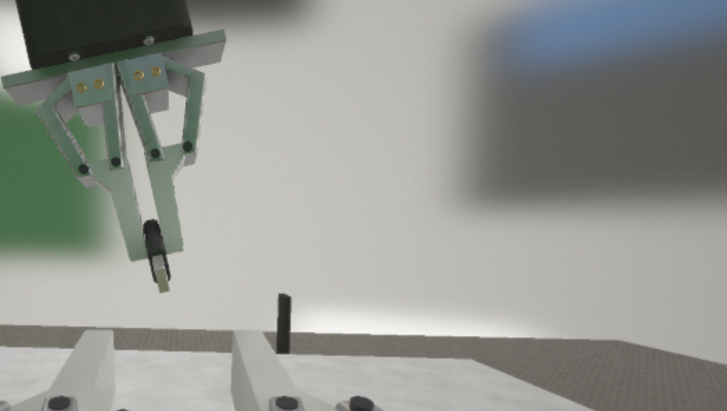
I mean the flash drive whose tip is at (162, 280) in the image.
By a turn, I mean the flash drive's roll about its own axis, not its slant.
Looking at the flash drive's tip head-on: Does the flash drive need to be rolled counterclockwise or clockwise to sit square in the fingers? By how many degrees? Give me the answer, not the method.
0°
